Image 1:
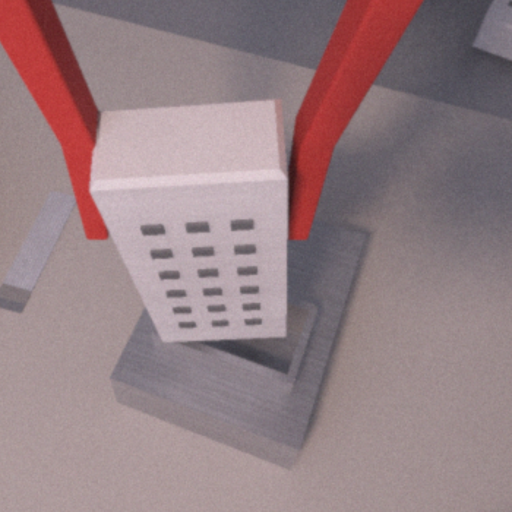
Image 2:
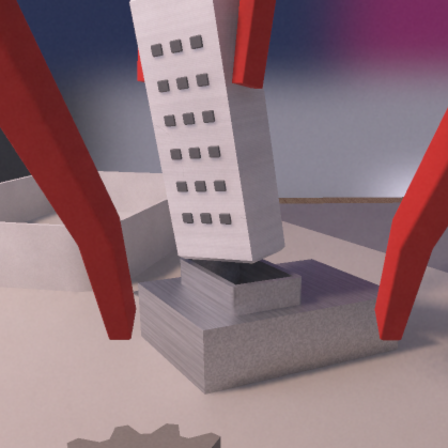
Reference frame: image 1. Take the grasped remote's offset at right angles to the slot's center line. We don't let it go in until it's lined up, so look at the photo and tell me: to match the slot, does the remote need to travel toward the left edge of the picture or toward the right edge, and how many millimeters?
Toward the right edge, 4.1 mm
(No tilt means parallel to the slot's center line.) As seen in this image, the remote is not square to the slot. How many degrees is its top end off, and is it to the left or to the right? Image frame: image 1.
6 degrees, to the left
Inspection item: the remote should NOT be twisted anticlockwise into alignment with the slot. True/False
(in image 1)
True
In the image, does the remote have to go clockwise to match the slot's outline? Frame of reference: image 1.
Yes.
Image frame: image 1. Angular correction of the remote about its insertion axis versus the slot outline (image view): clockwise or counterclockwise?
clockwise
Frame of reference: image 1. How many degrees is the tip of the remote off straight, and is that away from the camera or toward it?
6°, away from the camera
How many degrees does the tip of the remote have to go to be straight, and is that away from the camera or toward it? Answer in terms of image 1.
6°, toward the camera
